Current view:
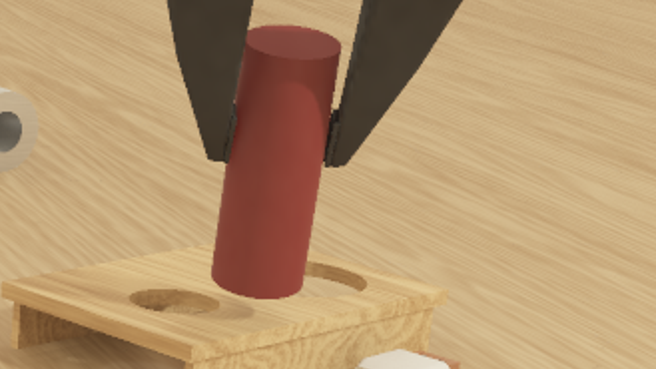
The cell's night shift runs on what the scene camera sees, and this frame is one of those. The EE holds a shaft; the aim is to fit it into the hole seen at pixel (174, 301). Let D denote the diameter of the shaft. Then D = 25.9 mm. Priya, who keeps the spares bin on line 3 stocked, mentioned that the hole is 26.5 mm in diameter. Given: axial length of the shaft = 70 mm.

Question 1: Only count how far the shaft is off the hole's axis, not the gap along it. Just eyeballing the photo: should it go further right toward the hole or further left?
It should go further left.
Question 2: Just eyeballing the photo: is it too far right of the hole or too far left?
It's too far right.
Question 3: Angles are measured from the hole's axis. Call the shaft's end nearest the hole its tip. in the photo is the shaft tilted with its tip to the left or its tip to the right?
left
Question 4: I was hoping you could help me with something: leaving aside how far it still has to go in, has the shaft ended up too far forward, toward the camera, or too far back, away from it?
forward
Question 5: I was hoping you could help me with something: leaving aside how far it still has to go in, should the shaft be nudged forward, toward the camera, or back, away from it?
back
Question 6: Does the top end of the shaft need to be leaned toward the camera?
No
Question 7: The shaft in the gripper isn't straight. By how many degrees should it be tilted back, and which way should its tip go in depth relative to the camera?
11°, tip toward the camera
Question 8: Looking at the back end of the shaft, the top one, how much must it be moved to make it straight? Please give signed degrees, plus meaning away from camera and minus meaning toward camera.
+11°
